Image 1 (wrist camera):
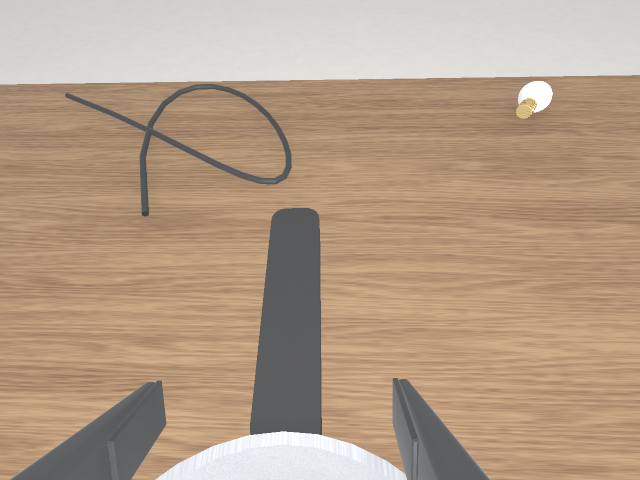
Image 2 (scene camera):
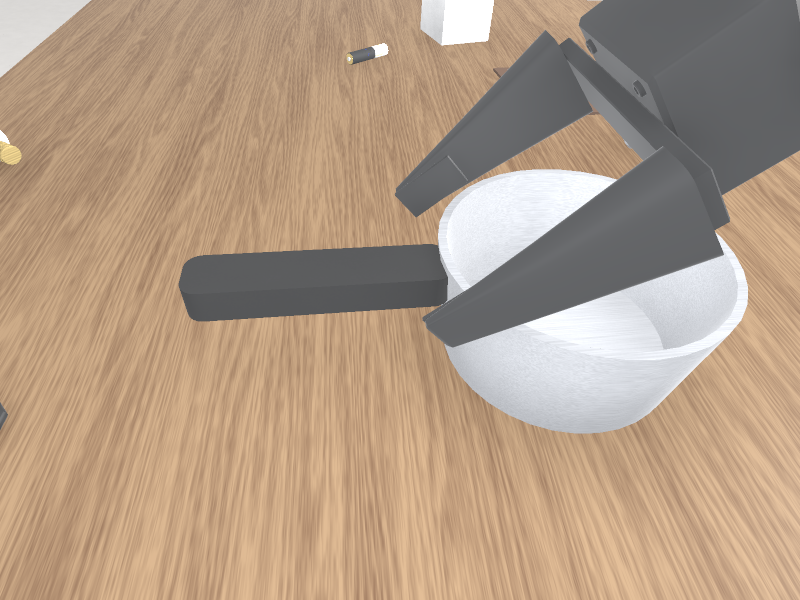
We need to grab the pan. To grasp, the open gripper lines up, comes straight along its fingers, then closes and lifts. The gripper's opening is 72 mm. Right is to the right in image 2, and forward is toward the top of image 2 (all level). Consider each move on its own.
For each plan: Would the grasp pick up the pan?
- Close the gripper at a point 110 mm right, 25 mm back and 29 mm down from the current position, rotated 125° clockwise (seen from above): No
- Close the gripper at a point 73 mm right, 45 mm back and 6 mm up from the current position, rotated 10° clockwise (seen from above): No
